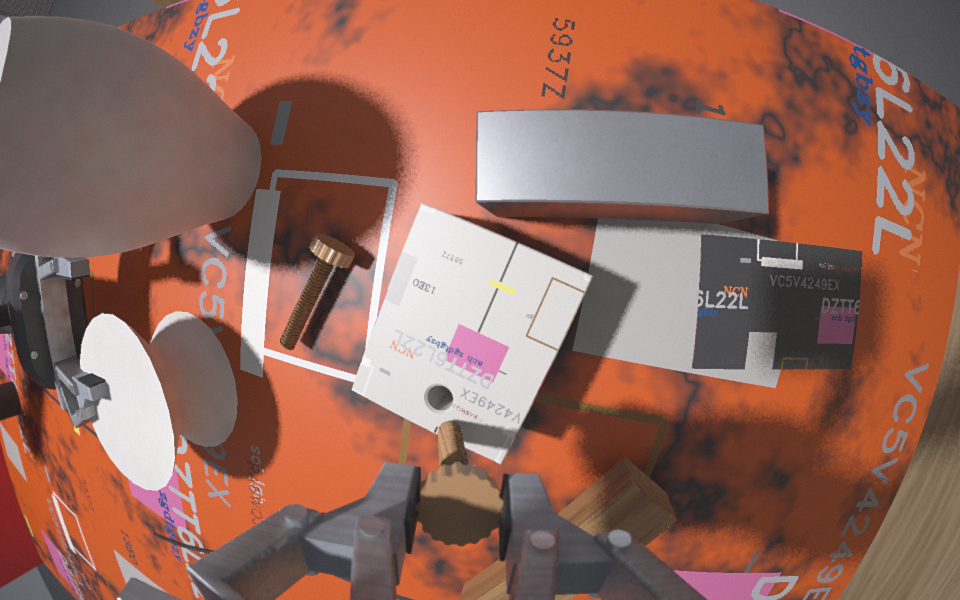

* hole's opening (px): [439, 398]
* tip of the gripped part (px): [449, 431]
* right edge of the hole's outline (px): [452, 399]
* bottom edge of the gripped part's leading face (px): [449, 441]
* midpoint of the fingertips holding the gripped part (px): [460, 487]
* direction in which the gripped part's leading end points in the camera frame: [-0.12, -0.05, 0.99]
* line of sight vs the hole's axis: 25 deg
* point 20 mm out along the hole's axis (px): [420, 420]
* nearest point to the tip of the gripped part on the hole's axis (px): [437, 401]
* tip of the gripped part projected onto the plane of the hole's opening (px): [451, 428]
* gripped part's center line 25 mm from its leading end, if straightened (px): [427, 465]
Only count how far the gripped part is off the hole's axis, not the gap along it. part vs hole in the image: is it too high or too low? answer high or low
low
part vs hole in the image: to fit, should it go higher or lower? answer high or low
high
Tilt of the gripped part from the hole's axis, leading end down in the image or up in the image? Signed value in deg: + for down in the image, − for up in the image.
3
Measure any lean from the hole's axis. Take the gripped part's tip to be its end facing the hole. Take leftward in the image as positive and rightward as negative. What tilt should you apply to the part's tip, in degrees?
-17°
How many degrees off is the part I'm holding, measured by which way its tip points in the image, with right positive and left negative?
-17°
